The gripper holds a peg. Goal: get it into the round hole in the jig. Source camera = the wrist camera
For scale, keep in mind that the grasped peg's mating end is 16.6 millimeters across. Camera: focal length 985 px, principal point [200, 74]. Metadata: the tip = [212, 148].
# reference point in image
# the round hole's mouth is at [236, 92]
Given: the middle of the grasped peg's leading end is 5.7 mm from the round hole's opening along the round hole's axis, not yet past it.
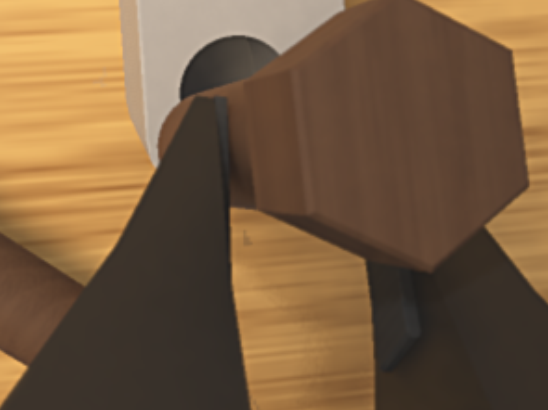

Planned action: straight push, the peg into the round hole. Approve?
No. Tilt the peg's back end 6 degrees to the left and 15 degrees toward the bottom of the picture, pivoting on its tip. Move the peg 0.47 cm to the right and 0.71 cm toward the top of the picture. Then slide it straight in.
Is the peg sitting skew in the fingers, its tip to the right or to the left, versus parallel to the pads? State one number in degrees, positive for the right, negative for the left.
-6
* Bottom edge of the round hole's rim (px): [235, 148]
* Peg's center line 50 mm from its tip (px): [354, 134]
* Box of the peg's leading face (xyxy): [157, 91, 266, 205]
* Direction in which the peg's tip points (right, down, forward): [-0.26, 0.10, 0.96]
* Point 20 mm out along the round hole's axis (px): [267, 120]
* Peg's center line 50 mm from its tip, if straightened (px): [307, 272]
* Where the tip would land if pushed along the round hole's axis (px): [205, 139]
